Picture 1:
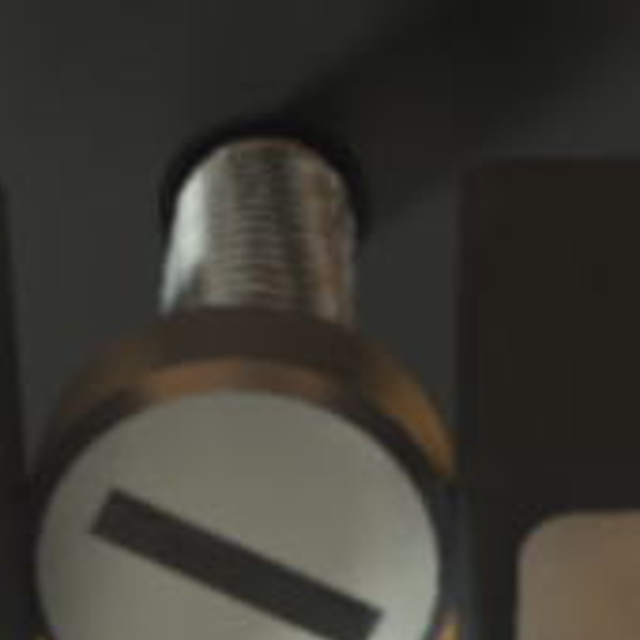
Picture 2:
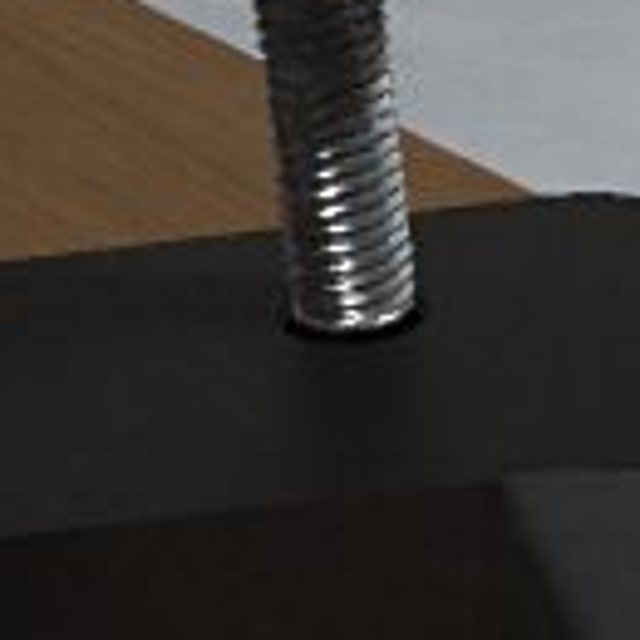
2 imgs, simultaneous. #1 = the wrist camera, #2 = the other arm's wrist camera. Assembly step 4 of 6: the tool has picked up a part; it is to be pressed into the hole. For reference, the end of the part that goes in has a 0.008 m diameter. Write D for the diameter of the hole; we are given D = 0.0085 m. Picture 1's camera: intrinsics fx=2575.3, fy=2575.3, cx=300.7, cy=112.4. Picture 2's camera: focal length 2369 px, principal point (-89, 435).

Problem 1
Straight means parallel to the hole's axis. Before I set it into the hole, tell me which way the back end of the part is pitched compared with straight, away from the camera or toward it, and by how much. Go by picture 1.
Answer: Toward the camera by 4°
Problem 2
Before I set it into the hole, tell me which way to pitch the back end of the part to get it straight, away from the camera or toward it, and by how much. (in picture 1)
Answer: Away from the camera by 4°
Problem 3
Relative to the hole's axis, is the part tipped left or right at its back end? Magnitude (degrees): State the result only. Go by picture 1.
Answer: 1 degree left
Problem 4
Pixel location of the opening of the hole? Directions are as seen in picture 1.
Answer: (265, 209)
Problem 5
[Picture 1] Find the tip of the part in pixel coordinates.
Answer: (264, 216)
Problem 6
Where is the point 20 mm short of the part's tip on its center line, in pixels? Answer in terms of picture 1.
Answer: (249, 416)
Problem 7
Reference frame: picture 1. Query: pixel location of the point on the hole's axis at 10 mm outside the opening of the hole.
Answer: (259, 314)
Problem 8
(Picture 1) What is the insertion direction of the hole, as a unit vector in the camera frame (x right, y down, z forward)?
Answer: [0.01, -0.41, 0.91]
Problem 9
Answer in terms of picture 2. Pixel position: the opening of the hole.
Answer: (352, 312)
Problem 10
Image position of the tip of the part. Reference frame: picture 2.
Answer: (353, 306)
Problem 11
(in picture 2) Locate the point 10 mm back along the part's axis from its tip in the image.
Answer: (337, 162)
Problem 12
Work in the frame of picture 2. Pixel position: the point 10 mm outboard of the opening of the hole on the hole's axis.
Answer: (343, 165)
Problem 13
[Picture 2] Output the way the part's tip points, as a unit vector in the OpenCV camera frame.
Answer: [0.19, 0.86, 0.47]
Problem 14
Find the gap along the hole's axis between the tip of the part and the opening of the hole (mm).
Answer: 0.4
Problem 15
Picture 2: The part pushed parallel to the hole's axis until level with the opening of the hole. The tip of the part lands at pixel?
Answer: (354, 311)
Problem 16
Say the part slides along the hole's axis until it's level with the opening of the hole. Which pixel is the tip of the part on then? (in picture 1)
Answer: (265, 212)
